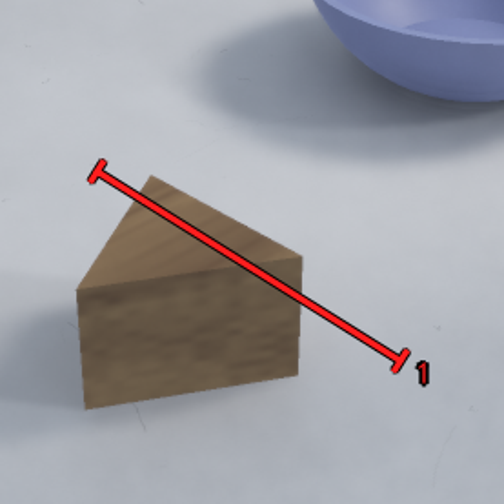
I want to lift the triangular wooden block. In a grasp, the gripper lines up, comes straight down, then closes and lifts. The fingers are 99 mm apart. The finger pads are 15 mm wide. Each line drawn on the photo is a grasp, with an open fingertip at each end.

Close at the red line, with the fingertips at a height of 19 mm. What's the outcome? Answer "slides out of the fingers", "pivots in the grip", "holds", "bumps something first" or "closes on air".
holds
